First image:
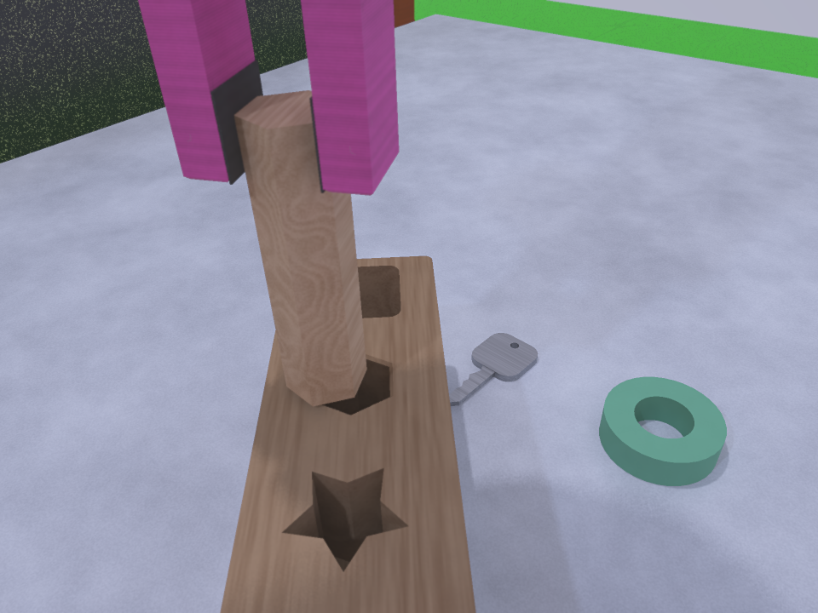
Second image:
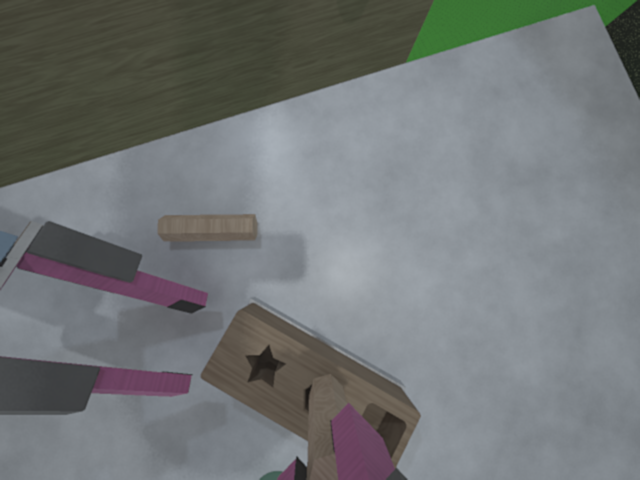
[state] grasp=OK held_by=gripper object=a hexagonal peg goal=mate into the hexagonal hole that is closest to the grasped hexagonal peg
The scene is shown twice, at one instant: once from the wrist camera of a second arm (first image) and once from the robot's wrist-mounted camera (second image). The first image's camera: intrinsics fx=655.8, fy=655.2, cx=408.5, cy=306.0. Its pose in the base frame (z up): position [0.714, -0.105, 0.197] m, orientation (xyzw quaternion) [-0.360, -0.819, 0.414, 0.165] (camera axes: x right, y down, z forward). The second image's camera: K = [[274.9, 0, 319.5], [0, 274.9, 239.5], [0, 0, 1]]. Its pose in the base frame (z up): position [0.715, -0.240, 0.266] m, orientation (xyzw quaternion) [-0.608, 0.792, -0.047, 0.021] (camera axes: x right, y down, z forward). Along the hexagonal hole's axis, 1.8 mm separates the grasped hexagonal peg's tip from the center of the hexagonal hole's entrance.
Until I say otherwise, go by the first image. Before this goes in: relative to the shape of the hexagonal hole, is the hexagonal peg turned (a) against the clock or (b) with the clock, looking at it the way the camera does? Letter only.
b
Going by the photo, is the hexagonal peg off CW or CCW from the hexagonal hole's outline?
It's off 16° CW.
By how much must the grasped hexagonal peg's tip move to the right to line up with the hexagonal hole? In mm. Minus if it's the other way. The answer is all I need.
7.3
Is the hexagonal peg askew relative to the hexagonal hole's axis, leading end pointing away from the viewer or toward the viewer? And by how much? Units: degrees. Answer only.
0 degrees
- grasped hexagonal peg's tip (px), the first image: (327, 377)
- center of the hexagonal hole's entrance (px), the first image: (351, 380)
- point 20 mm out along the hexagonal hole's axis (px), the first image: (346, 330)
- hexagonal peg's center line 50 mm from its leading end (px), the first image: (307, 236)
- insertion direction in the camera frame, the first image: [0.03, 0.80, 0.60]
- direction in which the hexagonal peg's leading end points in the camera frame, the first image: [0.03, 0.80, 0.60]
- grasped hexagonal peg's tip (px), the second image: (326, 391)
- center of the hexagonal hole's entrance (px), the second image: (321, 399)
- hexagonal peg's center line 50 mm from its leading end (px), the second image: (330, 433)
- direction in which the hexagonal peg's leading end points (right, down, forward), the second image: [-0.02, 0.10, 0.99]
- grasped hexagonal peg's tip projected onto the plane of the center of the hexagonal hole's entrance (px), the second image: (326, 390)
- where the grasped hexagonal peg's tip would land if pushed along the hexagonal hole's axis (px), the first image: (327, 382)
